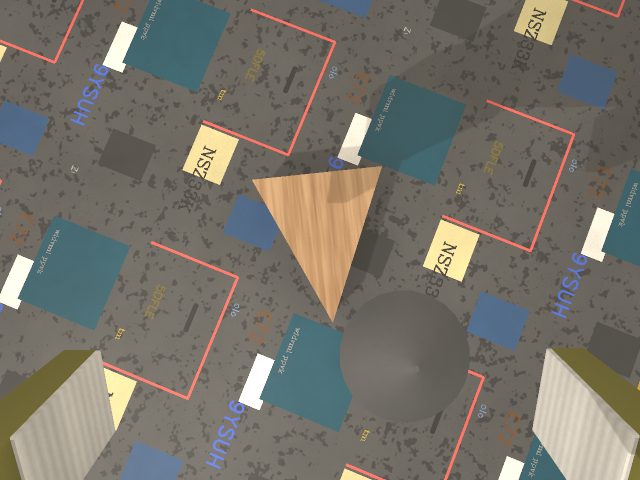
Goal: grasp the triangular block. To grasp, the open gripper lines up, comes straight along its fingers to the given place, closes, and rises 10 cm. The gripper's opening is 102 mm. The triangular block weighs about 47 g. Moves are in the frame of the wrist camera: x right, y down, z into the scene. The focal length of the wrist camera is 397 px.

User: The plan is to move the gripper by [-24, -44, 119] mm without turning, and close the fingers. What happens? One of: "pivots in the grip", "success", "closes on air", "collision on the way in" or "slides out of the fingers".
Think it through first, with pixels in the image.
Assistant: Open fingertips: [182, 225] and [371, 224]
Their height above the table: 19 mm
Way in: clear.
The fingers overlap it by 17 mm from their tips.
Width at the pads: 59 mm
Once gripped, the pads press on it about 25° from head-on.
Weight: about 47 g
Center of mass: [322, 225]
The pads can hold that.
Answer: success

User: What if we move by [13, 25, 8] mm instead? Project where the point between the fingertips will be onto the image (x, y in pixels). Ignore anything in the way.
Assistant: [372, 477]

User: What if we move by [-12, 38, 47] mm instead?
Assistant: [287, 446]

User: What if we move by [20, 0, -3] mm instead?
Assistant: [408, 396]

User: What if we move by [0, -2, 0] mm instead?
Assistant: [323, 383]

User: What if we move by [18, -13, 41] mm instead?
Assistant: [374, 305]
